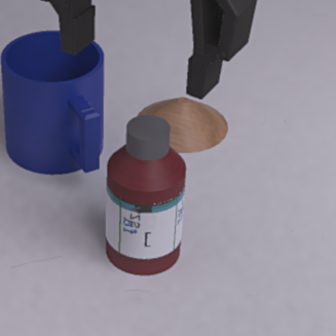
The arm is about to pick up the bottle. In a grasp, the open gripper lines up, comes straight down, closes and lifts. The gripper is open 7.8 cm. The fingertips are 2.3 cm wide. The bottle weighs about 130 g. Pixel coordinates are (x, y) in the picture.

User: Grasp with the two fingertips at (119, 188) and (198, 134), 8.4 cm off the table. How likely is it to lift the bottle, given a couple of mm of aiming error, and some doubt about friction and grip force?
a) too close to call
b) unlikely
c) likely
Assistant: c
